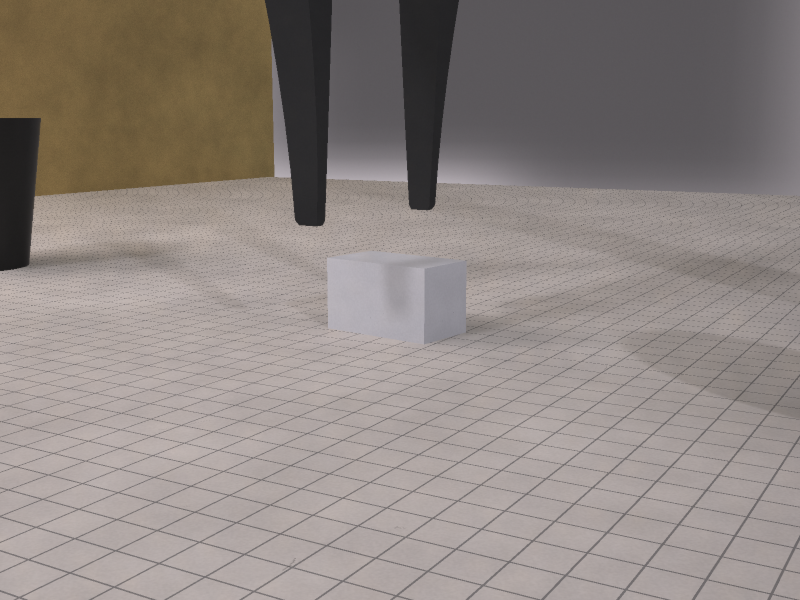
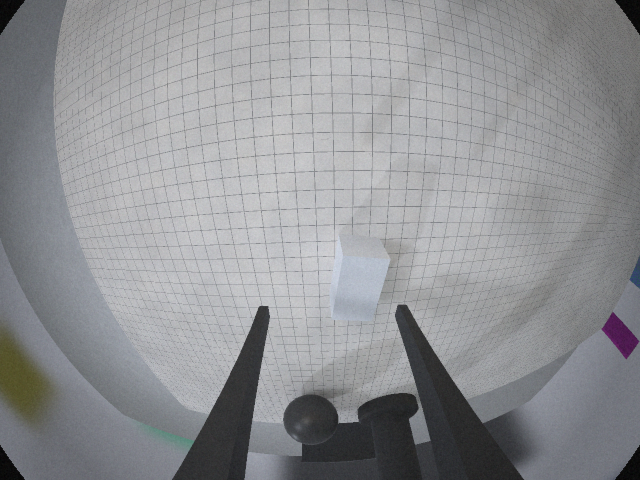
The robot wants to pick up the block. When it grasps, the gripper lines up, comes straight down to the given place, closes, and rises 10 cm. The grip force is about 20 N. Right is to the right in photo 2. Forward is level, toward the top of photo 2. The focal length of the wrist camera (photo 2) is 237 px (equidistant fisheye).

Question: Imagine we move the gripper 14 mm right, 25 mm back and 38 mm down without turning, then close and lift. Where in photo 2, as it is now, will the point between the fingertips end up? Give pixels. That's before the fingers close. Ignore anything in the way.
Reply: (348, 301)

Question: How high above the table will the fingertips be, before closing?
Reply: 10 mm

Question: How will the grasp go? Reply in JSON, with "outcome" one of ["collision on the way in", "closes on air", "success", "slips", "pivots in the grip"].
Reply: {"outcome": "success"}
